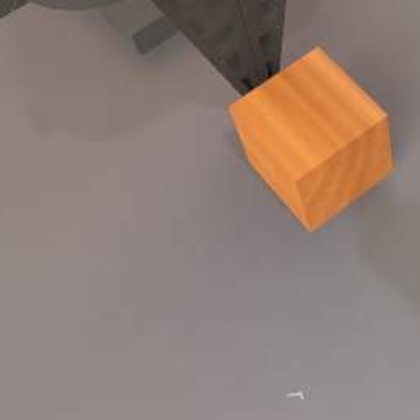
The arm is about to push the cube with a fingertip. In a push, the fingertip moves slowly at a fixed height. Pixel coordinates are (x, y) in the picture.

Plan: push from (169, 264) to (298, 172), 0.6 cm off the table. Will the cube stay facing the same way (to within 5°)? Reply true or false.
true
